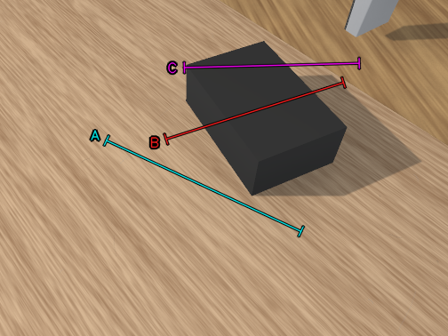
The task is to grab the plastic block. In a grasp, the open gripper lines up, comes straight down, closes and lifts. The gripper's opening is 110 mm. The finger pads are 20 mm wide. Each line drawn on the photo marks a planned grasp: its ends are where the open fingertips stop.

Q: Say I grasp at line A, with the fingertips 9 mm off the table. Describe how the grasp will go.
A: The fingers miss it, and close on air.
